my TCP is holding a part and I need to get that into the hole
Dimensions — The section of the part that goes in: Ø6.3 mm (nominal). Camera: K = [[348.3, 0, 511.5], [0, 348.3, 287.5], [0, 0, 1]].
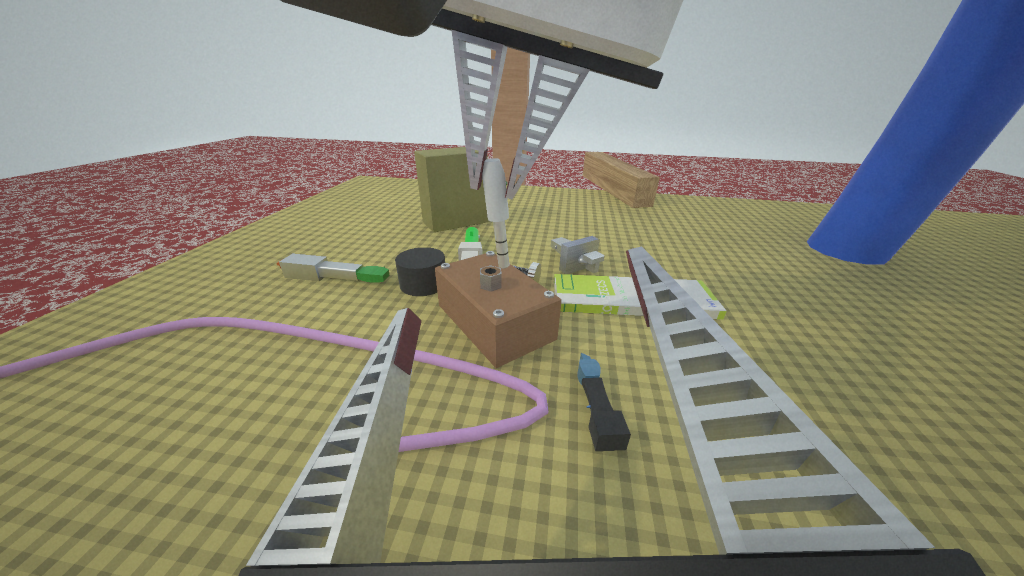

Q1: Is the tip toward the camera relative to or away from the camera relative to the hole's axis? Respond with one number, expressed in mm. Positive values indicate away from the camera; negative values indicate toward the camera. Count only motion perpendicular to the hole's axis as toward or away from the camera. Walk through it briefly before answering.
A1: Tip at [504, 266], hole at [490, 271]
Gap along the axis ≈ 5.9 mm
Pushed straight in, it lands at [504, 275]
Its miss has a component of 4.6 px toward the camera
Scale that way ≈ 0.81 px/mm
Offset = 4.6 / 0.81 = 5.7 mm
Final answer: -5.7

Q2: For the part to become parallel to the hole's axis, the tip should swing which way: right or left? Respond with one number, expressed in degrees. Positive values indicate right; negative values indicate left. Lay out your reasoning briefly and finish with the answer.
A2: Tip at [504, 266]
50 mm back along its center line: [494, 180]
If it were straight, that would be at [504, 178]
The difference has a component of 10.5 px left
At about 1.99 px/mm, that's 10.5 / 1.99 = 5.3 mm
Its rear end leans asin(5.3 / 50) = 6° that way, so its tip points right
Final answer: -6

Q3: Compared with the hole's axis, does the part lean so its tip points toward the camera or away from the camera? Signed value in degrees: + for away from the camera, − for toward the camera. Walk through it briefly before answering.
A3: If it were straight, the part would be seen about 62° from end-on
It's seen about 61° from end-on
Its rear end leans 62 - 61 = 1° toward the camera, so its tip points away from the camera
Final answer: 1

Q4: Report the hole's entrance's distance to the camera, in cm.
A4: 21.0 cm

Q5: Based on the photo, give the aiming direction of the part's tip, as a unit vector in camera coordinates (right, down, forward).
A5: [0.09, 0.84, 0.54]
